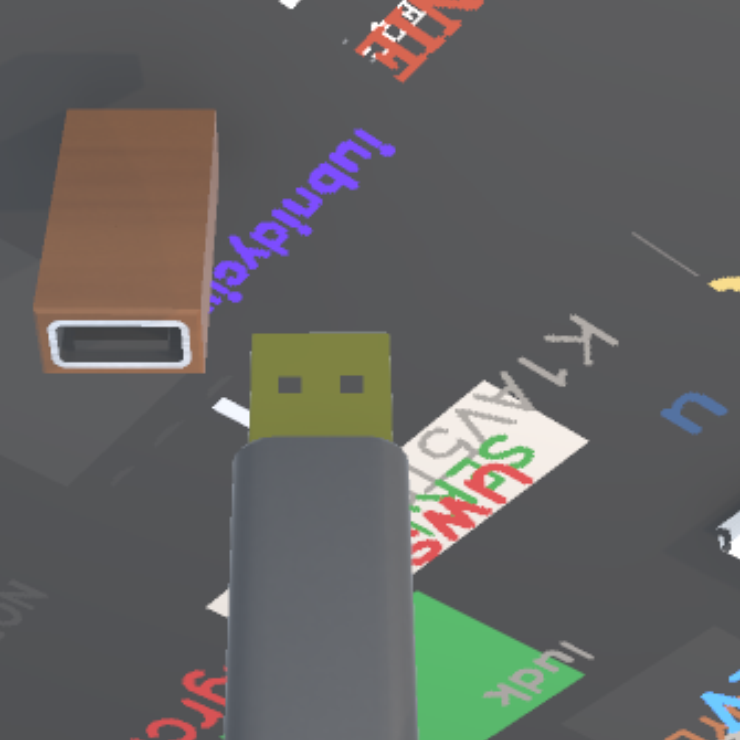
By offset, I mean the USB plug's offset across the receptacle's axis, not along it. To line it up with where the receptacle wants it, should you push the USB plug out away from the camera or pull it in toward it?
Push out
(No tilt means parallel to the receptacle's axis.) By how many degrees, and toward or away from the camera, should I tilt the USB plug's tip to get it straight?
8.7 degrees, away from the camera.
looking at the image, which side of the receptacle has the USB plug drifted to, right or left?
right
